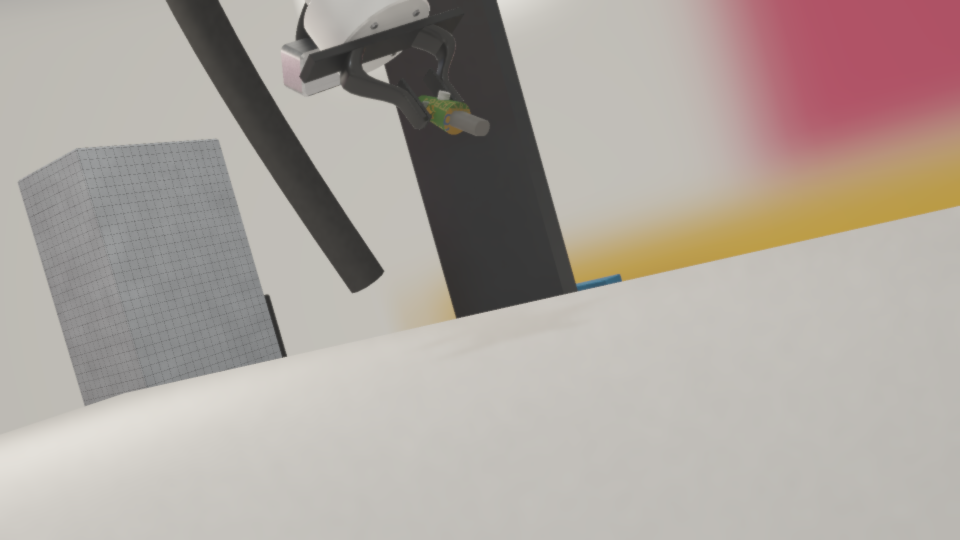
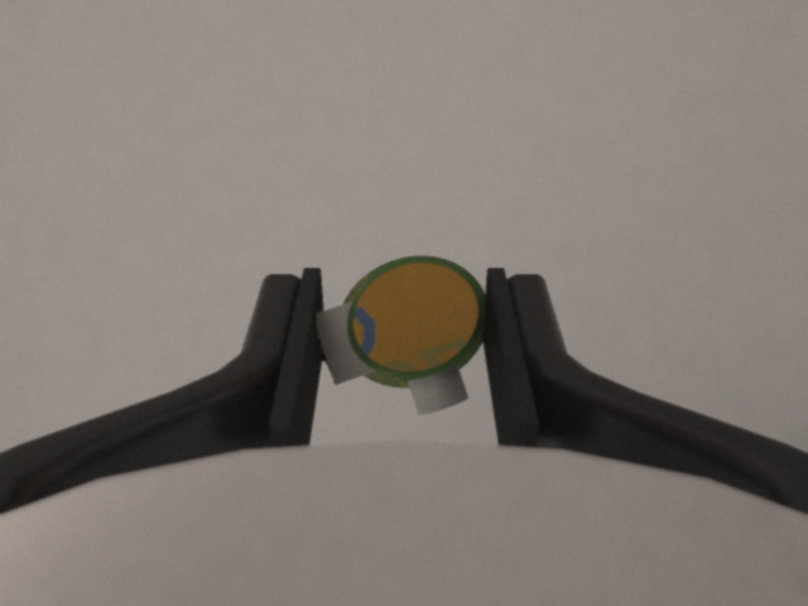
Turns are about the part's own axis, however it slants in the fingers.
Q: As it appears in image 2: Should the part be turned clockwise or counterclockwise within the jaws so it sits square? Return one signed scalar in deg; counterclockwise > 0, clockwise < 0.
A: -19
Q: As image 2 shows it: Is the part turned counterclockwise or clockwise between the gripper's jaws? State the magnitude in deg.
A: counterclockwise, 19 deg
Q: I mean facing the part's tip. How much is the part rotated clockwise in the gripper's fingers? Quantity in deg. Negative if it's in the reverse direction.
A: +19
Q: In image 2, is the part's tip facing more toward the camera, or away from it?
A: away
